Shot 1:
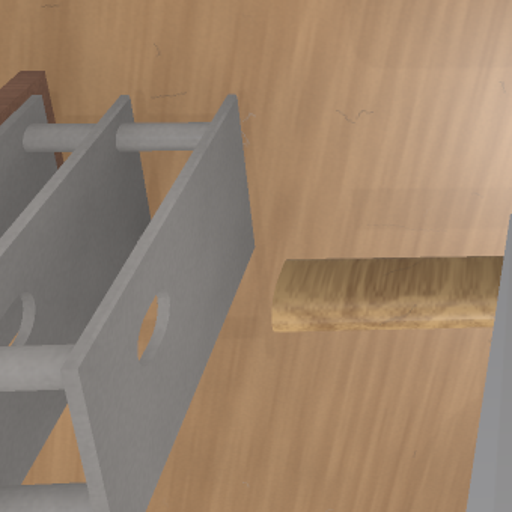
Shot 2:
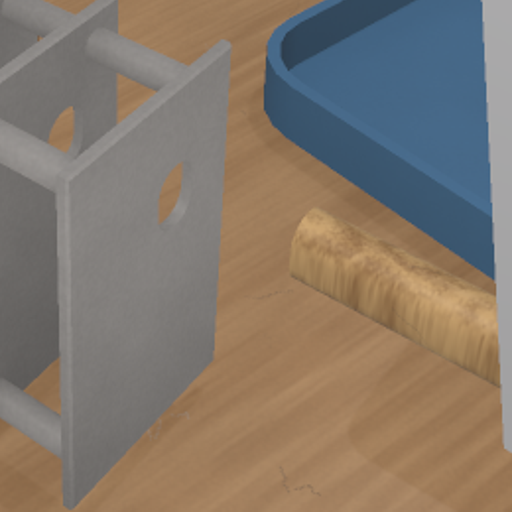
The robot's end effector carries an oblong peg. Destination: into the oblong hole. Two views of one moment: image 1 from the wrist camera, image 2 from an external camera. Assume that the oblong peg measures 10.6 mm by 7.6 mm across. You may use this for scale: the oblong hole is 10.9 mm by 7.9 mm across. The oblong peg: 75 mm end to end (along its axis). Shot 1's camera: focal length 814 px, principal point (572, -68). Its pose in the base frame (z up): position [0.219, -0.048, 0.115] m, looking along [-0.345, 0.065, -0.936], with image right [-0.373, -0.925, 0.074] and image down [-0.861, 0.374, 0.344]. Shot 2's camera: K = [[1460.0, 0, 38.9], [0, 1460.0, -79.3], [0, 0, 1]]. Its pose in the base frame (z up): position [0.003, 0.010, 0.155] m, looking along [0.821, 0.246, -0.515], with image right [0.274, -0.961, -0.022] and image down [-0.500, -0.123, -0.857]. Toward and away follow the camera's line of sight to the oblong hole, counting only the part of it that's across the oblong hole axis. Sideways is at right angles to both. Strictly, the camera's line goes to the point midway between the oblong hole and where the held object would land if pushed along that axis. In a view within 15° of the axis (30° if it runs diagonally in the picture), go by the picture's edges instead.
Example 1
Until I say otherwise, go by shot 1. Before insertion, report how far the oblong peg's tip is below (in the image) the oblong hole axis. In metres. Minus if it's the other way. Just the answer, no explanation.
-0.0037
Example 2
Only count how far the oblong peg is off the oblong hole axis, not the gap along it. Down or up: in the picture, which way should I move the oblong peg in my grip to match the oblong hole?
down
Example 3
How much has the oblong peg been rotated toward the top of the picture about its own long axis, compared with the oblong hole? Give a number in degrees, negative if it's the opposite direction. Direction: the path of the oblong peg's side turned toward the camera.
0
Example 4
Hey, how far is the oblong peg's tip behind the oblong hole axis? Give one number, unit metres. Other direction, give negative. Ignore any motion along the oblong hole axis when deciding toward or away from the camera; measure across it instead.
-0.0022
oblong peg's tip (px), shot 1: (281, 295)
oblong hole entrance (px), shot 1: (154, 326)
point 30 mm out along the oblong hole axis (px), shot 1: (367, 320)
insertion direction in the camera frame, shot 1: [-1.00, -0.01, -0.08]
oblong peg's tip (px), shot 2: (305, 242)
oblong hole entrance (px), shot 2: (175, 196)
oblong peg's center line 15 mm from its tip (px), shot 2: (408, 295)
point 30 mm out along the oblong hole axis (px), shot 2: (372, 297)
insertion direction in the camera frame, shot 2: [-0.77, -0.32, 0.56]
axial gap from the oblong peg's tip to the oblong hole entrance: 0.0179 m
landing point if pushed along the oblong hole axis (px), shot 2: (192, 185)
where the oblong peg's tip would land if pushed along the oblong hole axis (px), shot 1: (153, 298)
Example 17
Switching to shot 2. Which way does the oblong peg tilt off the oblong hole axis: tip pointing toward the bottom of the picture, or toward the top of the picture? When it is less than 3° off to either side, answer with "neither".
neither
